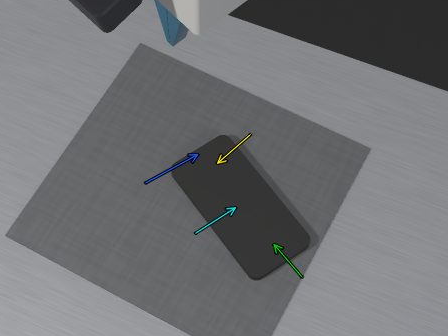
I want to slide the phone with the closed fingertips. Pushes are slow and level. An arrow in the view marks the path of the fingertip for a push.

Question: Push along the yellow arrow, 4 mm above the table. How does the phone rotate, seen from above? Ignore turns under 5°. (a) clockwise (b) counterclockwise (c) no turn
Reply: b
